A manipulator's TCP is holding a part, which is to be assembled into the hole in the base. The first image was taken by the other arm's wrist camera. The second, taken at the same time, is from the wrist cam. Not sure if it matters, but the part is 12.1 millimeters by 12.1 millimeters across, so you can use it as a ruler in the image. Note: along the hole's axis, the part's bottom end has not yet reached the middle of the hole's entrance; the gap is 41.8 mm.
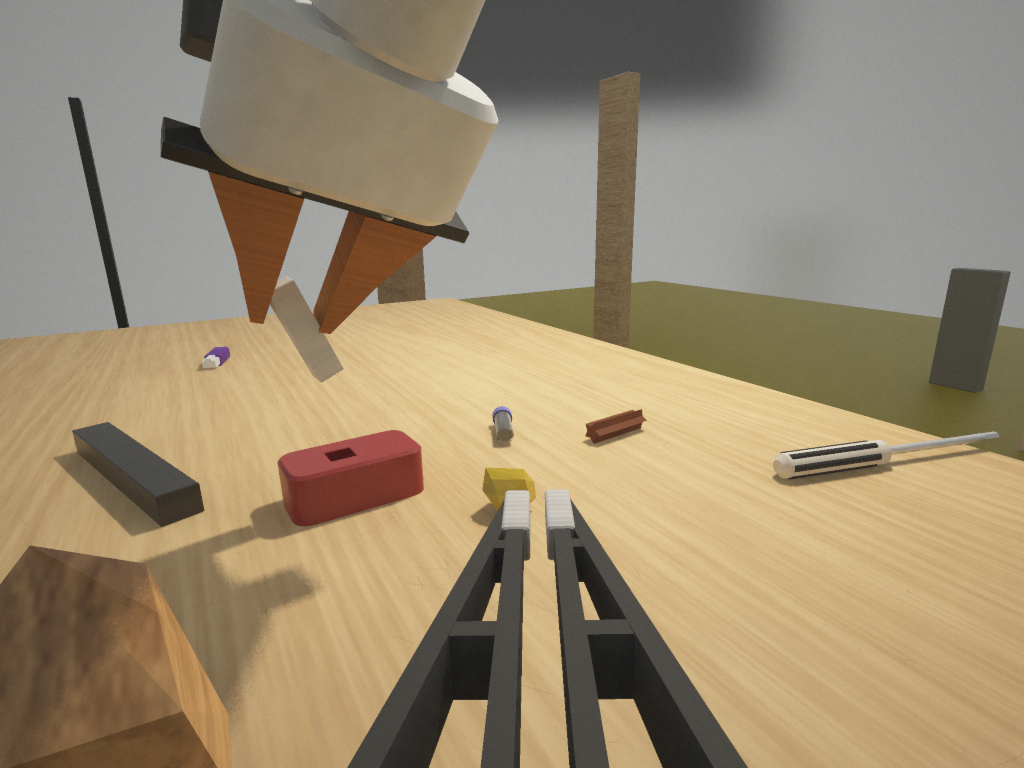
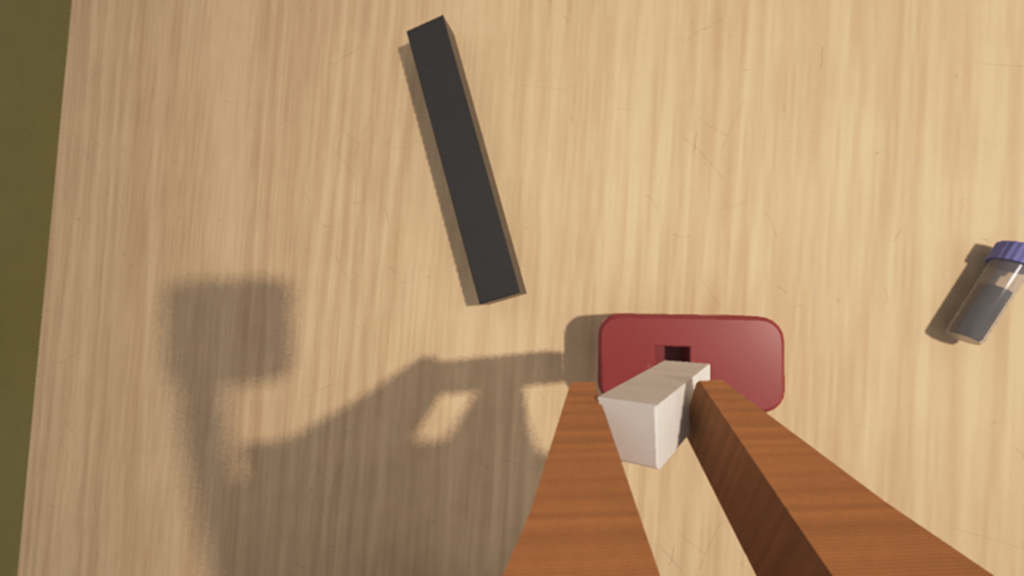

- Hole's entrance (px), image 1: x=340, y=453
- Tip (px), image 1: x=328, y=372
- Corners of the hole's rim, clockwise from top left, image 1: x=324, y=452, x=348, y=447, x=356, y=455, x=331, y=461
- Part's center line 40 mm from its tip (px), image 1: x=285, y=298
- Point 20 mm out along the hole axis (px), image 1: x=336, y=415
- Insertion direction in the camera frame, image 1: [0.02, 0.96, 0.29]
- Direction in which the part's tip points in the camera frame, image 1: [0.31, 0.80, 0.52]
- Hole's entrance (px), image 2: x=672, y=362
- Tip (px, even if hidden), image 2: x=687, y=383
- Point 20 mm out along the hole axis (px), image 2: x=680, y=370
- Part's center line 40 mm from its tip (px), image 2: x=638, y=422
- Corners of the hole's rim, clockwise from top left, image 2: x=655, y=345, x=689, y=346, x=689, y=380, x=655, y=378
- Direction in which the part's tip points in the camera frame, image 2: [0.59, -0.02, 0.81]
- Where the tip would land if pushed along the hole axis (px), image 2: x=668, y=363
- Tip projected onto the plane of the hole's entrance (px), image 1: x=337, y=454
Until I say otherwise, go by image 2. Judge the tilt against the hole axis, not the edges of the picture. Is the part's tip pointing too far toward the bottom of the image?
No
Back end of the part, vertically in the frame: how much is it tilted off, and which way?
3°, down
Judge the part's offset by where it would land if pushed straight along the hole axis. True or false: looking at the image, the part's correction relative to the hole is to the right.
True
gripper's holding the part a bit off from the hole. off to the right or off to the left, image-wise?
to the left
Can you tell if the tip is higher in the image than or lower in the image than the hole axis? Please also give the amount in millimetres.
Lower, 0.4 mm
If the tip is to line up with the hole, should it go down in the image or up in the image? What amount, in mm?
Up, 0.4 mm
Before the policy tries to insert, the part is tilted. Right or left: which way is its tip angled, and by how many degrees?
Right, 23 degrees
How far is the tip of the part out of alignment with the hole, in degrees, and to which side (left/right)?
23 degrees, right
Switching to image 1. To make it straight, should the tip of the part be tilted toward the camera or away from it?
The tip should be tilted 10° toward the camera.
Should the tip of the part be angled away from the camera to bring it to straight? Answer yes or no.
no
